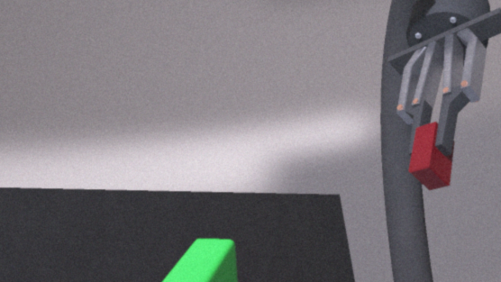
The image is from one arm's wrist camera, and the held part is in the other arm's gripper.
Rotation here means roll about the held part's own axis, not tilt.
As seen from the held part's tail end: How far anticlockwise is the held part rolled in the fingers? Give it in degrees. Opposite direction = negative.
0.0
